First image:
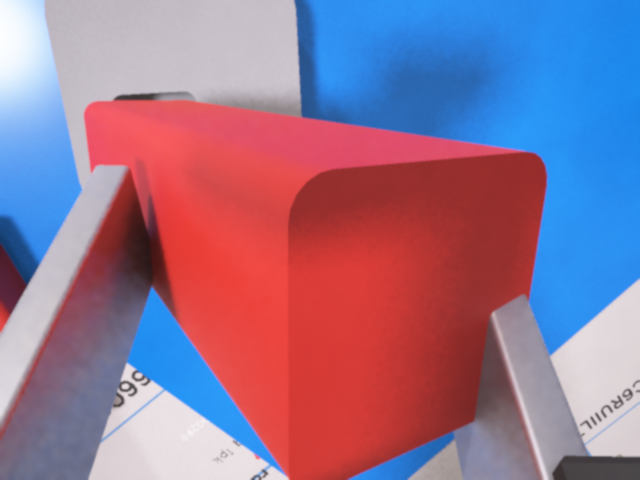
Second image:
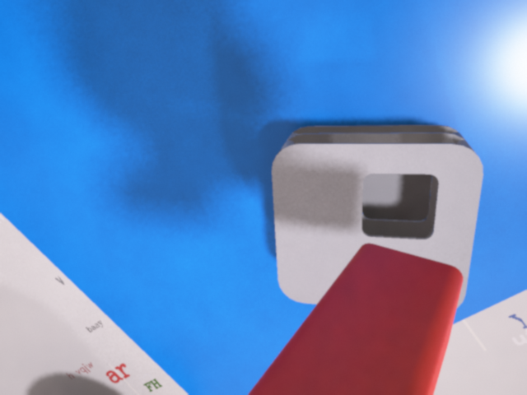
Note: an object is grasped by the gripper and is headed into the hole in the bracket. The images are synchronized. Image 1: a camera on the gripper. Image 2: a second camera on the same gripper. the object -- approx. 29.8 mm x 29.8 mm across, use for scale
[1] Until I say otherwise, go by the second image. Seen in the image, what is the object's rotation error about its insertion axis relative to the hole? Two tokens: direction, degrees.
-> clockwise 4

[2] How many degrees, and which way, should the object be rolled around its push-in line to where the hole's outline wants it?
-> 4° counterclockwise.

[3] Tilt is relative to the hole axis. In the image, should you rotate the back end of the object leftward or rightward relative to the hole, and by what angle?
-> Rightward, 18°

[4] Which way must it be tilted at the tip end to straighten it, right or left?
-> left

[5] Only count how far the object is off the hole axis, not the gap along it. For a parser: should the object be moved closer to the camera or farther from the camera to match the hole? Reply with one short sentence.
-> It should be moved closer to the camera.

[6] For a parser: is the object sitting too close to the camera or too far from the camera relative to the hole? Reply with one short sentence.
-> It is too far from the camera.

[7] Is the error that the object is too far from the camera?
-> Yes

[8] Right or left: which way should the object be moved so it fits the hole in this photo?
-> right
